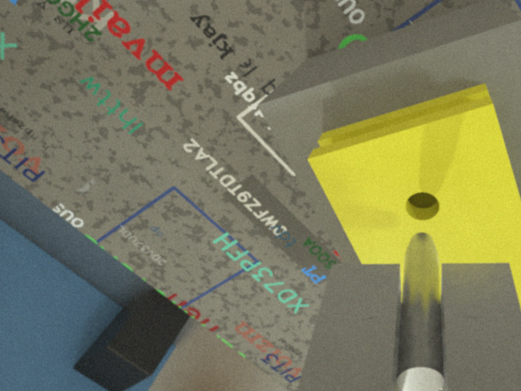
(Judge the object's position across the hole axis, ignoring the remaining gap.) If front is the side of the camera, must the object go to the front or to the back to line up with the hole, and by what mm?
To the front, 6.1 mm.
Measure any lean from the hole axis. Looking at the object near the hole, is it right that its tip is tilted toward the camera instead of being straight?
Yes
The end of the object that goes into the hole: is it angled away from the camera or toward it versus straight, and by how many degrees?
Toward the camera, 2°
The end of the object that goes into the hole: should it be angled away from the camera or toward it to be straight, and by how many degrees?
Away from the camera, 2°
